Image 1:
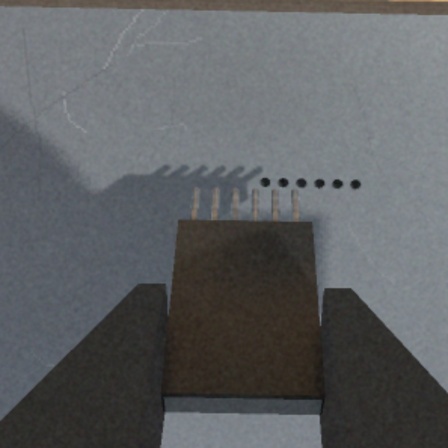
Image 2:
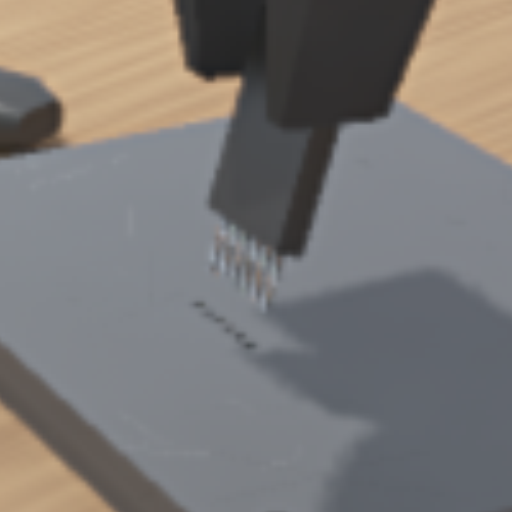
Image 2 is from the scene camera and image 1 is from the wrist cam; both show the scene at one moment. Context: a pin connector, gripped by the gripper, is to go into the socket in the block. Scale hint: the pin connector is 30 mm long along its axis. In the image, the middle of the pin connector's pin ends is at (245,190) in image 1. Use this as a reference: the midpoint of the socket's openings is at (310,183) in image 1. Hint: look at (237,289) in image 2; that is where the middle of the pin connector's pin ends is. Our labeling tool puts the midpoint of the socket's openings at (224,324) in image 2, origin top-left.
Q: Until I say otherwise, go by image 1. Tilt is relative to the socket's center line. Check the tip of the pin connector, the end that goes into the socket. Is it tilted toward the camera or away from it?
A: Toward the camera
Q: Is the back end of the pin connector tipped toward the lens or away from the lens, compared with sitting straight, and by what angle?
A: Away from the lens, 18°
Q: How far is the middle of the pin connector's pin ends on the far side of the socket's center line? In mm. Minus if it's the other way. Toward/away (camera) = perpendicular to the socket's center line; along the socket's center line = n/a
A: -4
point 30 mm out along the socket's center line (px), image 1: (328,309)
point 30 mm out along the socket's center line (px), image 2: (219,75)
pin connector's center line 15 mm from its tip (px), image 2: (274,160)
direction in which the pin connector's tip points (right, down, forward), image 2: [-0.25, 0.95, 0.21]
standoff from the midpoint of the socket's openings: 8 mm
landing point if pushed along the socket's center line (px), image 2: (238,358)
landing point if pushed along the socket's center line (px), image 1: (246,163)
